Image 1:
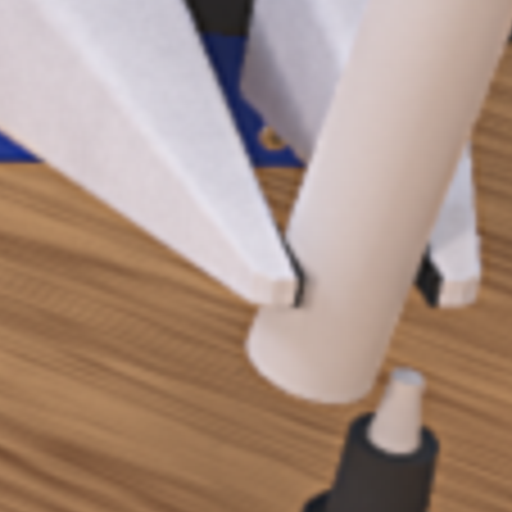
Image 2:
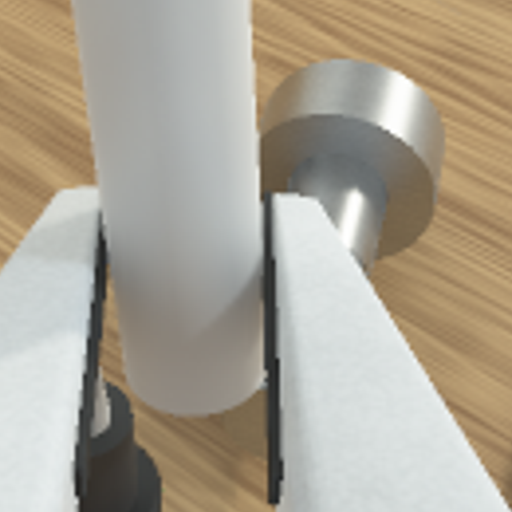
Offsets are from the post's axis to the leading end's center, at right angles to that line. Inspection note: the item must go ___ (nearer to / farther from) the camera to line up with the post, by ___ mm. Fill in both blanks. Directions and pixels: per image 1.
Farther from, 4.5 mm
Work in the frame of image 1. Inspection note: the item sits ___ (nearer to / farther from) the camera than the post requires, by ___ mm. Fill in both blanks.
Nearer to, 4.5 mm
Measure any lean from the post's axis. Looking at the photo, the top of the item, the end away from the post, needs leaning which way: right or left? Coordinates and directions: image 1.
left
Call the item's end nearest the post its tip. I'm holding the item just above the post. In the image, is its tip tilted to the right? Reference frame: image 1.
No
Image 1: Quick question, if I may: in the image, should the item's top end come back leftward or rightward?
It should come back 7° leftward.
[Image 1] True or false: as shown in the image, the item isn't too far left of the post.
False
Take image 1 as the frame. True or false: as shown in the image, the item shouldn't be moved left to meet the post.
True
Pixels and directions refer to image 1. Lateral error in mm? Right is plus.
-11.1 mm
